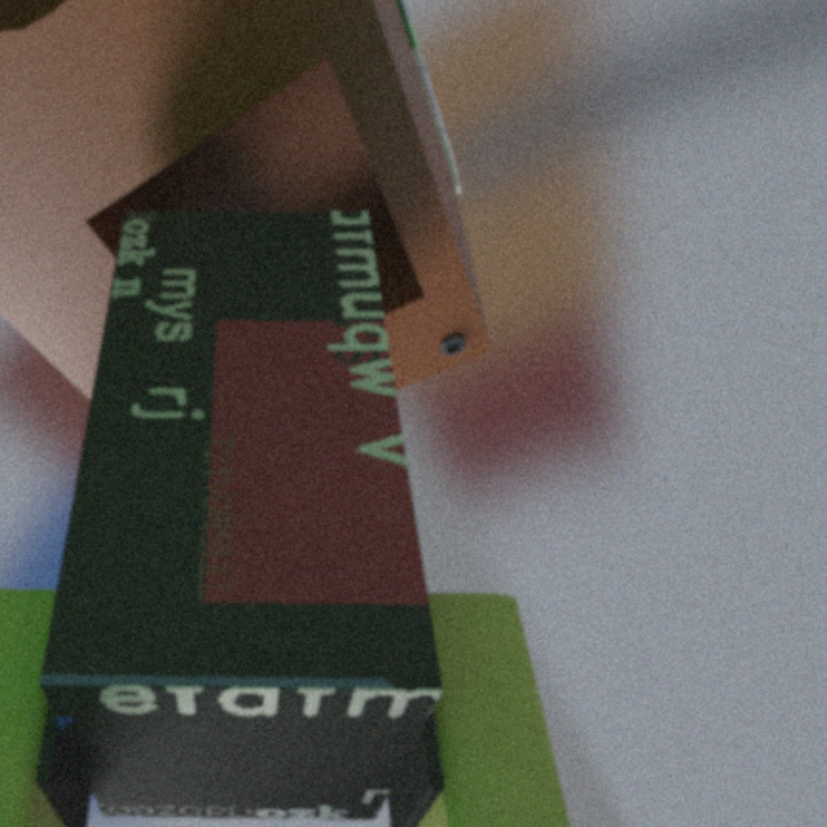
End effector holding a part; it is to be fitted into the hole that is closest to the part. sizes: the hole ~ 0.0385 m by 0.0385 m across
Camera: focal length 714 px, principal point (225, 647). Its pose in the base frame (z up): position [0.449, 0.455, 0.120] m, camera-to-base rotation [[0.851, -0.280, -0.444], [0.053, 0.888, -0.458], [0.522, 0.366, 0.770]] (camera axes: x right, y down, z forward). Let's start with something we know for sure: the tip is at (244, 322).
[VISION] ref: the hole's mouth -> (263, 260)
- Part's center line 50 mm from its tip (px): (241, 582)
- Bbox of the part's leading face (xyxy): [124, 211, 367, 408]
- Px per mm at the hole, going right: 6.5
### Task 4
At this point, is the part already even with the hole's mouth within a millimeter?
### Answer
No
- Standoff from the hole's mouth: 8.3 mm
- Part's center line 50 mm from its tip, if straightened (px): (250, 607)
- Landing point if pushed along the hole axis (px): (243, 285)
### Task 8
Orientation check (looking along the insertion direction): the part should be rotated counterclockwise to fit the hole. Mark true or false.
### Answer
True
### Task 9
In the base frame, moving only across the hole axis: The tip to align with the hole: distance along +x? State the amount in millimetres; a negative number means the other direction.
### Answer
4.8
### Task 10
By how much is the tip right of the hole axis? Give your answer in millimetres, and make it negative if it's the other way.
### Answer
-3.3
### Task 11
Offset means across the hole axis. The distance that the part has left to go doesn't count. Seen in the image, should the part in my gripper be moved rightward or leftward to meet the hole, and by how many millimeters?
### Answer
Rightward, 3.3 mm
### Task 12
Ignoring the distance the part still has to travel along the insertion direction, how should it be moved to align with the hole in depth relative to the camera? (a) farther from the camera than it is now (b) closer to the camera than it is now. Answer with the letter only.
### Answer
b
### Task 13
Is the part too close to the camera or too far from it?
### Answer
Too far
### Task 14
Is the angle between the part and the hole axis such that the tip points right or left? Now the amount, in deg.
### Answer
Right, 1 deg
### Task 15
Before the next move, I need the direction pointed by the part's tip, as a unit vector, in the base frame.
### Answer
[0.02, -0.99, 0.11]
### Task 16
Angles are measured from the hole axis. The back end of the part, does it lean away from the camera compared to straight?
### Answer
No
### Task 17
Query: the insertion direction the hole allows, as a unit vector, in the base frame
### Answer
[0.06, -1.00, 0.00]
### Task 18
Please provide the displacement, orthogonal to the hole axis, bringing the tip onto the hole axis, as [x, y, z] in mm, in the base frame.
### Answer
[4.8, 0.3, -2.0]
